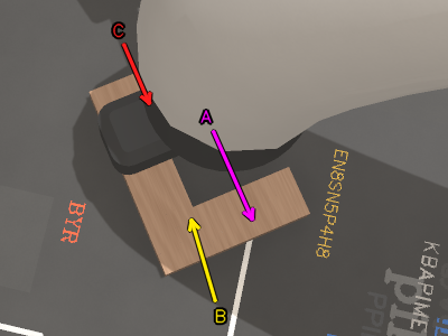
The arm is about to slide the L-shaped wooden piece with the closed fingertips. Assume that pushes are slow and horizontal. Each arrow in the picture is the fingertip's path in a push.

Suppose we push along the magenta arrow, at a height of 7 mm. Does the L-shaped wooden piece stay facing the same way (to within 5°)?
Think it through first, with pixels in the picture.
The push goes from (213, 131) to (252, 219).
In the picture, it goes mostly down.
The center of mass is at (184, 186).
The push's line passes right of the center of mass.
Pushing down, right of the center of mass, turns it clockwise.
Answer: No.
